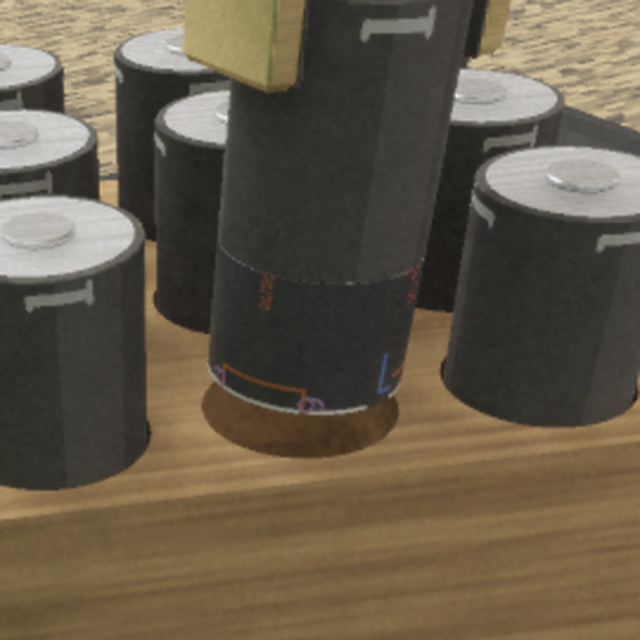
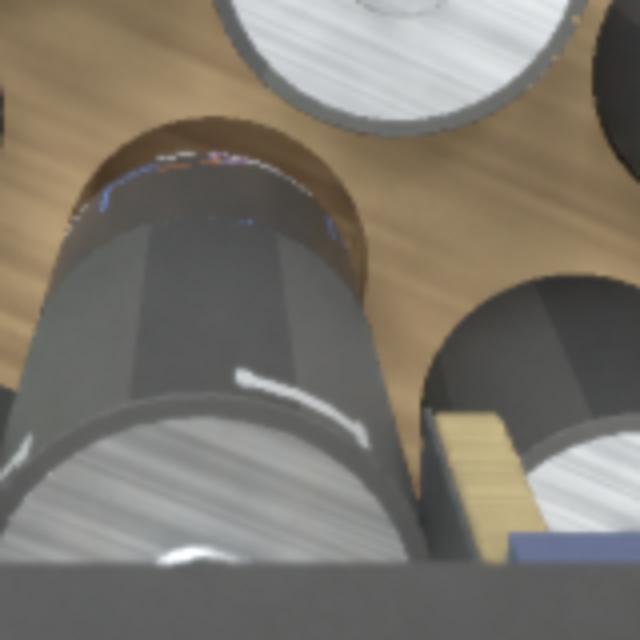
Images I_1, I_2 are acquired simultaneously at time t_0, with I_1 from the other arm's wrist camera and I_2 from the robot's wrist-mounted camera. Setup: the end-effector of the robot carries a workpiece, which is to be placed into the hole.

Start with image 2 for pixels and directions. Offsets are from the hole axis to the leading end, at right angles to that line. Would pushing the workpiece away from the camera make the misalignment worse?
Yes
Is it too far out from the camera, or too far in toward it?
Too far out from the camera, 1.3 mm.
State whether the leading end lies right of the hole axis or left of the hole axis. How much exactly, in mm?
Left, 0.6 mm
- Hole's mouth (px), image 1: (299, 405)
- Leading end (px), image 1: (303, 369)
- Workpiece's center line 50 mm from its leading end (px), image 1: (345, 57)
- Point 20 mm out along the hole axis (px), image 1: (308, 299)
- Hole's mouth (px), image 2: (215, 265)
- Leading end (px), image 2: (203, 299)
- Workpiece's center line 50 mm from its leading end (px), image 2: (201, 536)
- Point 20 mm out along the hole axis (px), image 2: (204, 331)
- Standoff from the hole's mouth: 7.9 mm
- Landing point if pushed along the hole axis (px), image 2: (208, 274)
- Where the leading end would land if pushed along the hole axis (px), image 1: (300, 410)
